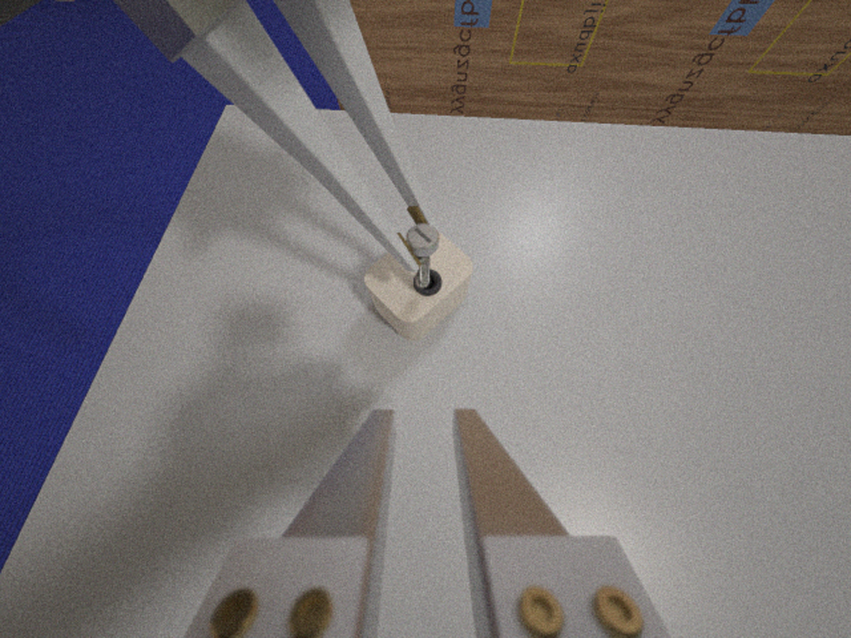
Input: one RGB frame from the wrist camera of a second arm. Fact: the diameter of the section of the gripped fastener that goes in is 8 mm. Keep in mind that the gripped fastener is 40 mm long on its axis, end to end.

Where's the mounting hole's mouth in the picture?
(427, 280)
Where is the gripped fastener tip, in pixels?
(422, 282)
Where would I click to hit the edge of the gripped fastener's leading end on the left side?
(415, 282)
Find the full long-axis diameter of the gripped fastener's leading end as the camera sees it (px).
13
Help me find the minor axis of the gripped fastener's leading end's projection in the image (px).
11
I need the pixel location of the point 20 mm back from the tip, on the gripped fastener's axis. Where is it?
(422, 261)
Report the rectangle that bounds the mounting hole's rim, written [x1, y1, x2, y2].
[420, 274, 435, 287]
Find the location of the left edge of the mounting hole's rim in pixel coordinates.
(420, 281)
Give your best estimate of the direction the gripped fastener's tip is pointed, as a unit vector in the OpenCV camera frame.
[-0.01, 0.42, 0.91]
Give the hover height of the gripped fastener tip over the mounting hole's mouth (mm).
7.3
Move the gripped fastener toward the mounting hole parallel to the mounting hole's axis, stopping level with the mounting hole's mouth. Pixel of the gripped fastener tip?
(422, 287)
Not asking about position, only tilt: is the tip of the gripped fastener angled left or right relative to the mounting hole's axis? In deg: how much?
2 deg left
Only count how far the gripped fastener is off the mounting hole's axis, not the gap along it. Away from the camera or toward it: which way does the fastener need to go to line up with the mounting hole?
away
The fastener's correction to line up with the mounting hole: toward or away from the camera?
Away
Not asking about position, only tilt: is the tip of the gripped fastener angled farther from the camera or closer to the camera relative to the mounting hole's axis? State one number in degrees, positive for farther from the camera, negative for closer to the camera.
-4
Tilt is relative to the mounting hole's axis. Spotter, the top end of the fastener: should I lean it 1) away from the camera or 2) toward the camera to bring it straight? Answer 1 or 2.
2
